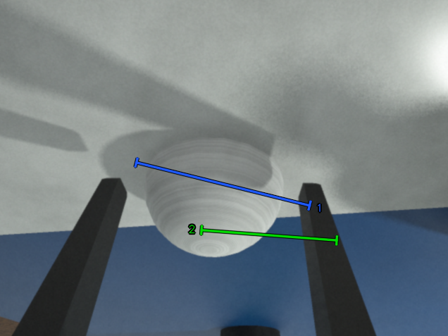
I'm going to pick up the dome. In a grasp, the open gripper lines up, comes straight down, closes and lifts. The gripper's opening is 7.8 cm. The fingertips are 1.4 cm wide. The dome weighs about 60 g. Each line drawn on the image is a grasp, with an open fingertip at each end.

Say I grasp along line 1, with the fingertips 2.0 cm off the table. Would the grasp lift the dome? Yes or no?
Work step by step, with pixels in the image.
Open fingertips: [136, 162] and [309, 205]
Way in: clear.
The fingers overlap it by 0.9 cm from their tips.
They meet a corner or a slope.
That's too steep for friction to hold.
Answer: No
